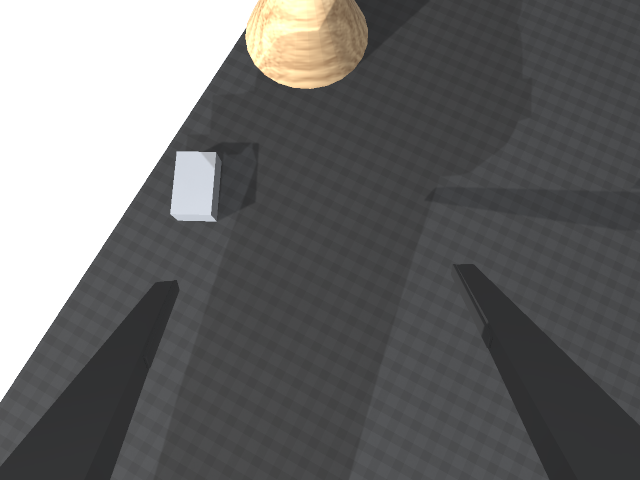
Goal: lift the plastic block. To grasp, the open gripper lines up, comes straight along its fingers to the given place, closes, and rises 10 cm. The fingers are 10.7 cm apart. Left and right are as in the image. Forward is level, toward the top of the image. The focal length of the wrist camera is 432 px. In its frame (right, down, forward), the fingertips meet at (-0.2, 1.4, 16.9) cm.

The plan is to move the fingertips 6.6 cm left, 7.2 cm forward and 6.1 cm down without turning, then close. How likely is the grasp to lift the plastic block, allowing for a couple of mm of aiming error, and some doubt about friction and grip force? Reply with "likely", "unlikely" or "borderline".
likely

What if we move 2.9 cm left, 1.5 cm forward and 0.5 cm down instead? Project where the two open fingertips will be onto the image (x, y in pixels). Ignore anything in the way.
(115, 249) and (375, 234)

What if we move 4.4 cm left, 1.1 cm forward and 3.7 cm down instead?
(113, 271) and (335, 259)

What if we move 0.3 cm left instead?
(171, 284) and (444, 268)

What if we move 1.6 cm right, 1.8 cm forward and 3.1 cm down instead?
(236, 253) and (463, 240)

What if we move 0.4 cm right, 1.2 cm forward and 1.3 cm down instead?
(200, 260) and (451, 245)

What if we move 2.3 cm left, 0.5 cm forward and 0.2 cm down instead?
(123, 273) and (391, 258)

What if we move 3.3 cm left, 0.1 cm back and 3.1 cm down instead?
(127, 294) and (359, 281)

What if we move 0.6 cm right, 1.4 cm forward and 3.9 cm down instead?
(219, 264) and (439, 252)
